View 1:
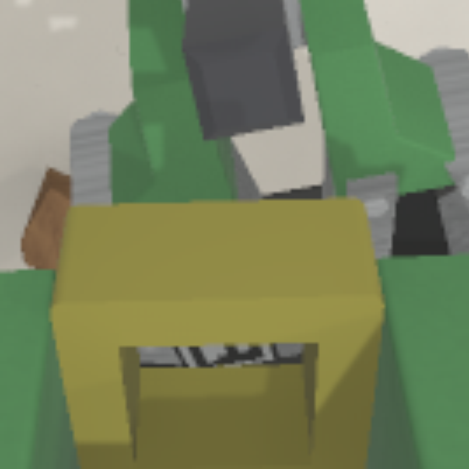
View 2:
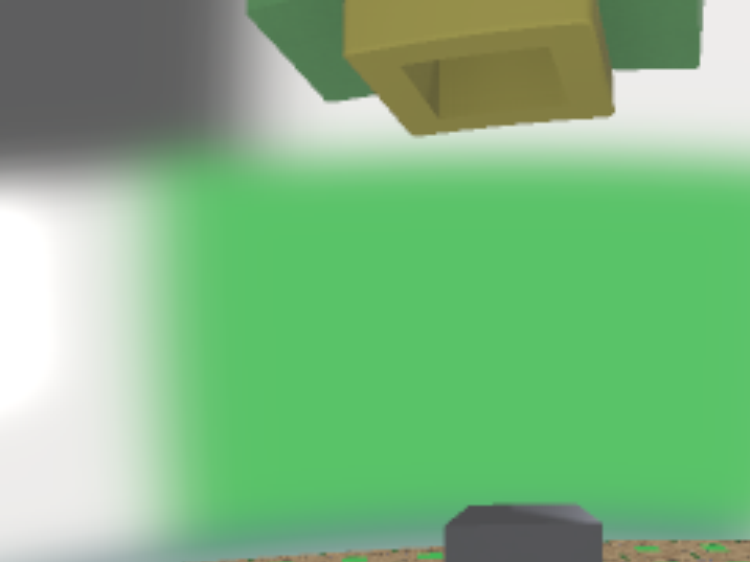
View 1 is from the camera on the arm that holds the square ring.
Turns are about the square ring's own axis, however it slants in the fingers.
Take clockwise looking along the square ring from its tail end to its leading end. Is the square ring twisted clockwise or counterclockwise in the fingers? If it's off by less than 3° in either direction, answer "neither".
neither
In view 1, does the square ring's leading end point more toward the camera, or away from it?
Away
